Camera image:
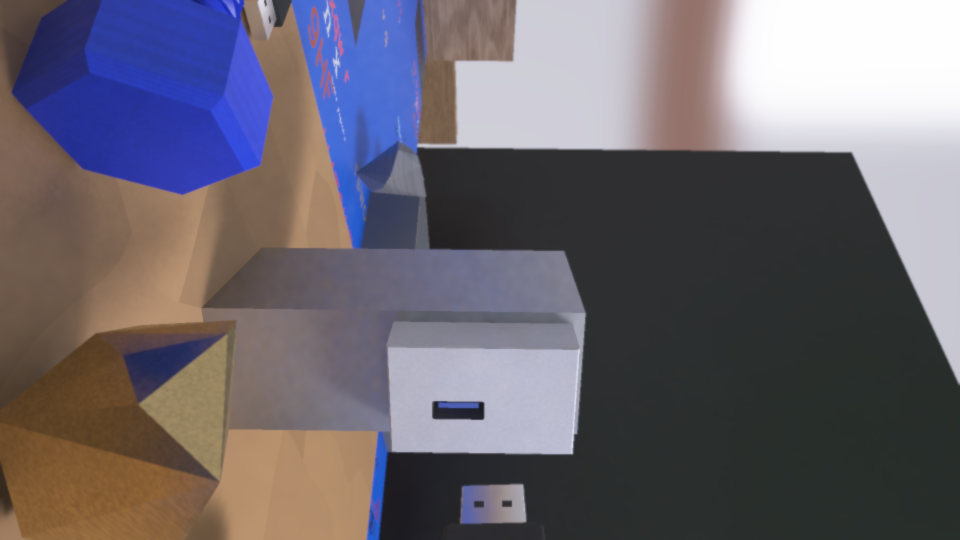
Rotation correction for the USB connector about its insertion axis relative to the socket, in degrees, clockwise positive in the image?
+2.7
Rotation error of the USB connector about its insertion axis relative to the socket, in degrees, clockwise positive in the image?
-2.7
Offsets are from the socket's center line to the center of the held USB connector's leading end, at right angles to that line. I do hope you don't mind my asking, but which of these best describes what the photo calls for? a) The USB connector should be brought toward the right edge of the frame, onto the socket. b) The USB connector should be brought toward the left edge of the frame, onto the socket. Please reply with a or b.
b
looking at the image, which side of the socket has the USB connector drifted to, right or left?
right
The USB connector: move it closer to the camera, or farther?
Closer
